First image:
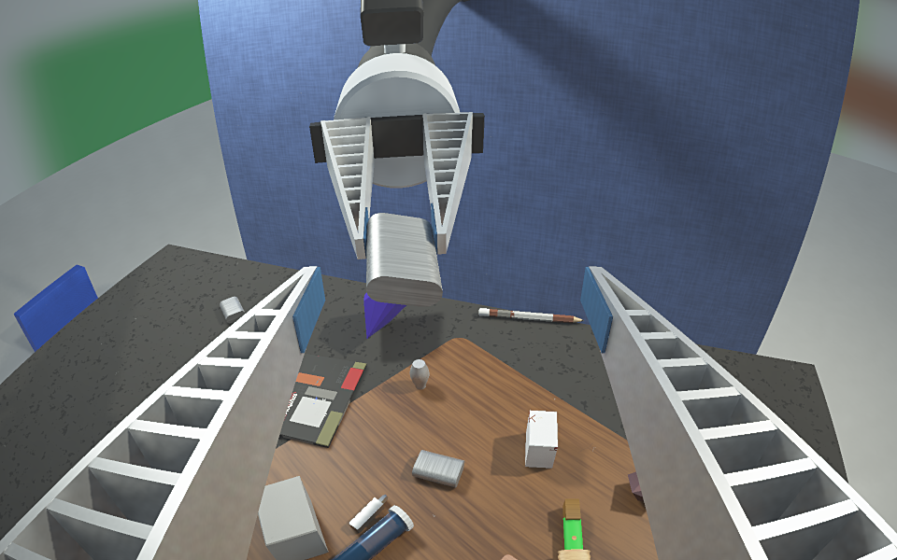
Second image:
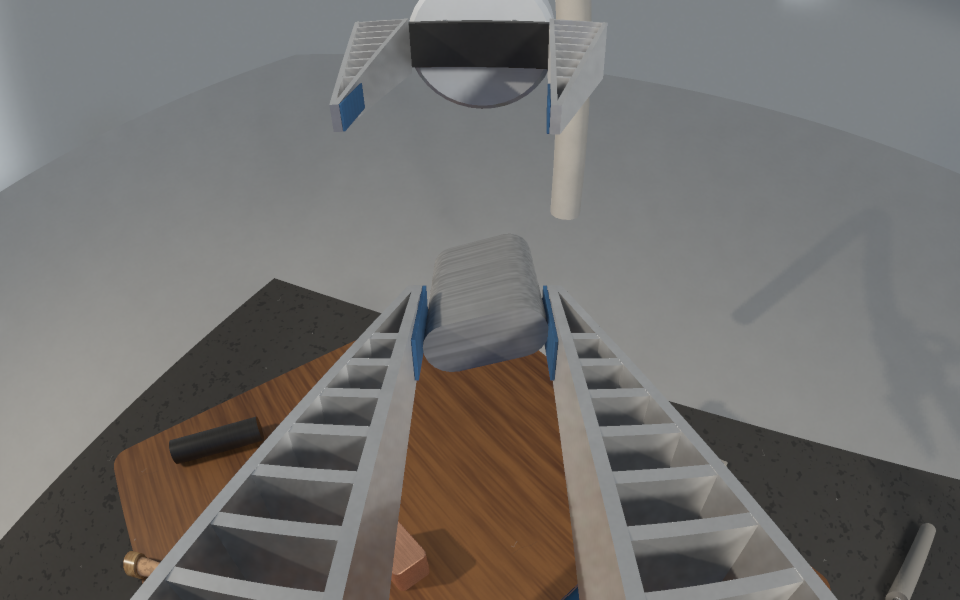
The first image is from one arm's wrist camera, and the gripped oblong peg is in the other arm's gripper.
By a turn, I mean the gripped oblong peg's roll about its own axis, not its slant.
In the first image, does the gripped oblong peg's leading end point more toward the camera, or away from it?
toward
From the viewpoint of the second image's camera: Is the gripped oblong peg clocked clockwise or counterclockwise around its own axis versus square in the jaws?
counterclockwise
